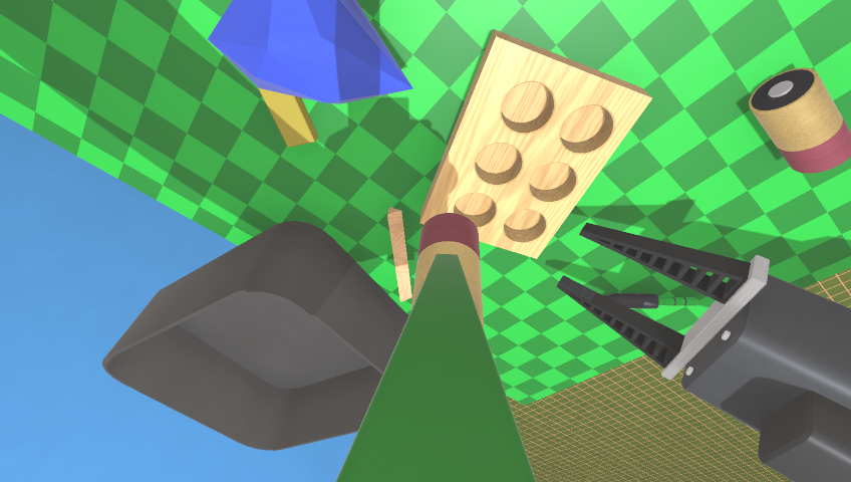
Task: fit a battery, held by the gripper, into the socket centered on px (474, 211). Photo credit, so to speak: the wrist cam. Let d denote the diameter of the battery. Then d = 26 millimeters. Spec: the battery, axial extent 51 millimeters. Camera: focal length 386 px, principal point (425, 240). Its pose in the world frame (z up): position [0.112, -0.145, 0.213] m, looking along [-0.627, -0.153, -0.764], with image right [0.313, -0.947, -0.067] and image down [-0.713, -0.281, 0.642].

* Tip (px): (449, 235)
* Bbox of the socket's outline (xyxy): [453, 193, 496, 228]
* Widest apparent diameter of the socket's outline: 43 px
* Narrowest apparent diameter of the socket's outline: 34 px
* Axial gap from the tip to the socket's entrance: 62.0 mm
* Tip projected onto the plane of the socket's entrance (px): (451, 167)
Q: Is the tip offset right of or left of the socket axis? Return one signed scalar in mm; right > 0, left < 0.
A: -13.3
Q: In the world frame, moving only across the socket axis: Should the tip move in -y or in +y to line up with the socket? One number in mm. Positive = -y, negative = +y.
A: 24.4
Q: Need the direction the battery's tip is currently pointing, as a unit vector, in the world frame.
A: [0.00, 0.00, -1.00]
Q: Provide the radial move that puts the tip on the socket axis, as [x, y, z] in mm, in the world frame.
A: [-23.9, -24.4, 0.0]
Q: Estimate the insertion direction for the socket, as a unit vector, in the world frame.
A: [0.00, 0.00, -1.00]
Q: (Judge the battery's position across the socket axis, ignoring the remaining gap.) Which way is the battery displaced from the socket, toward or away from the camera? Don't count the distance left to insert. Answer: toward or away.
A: toward
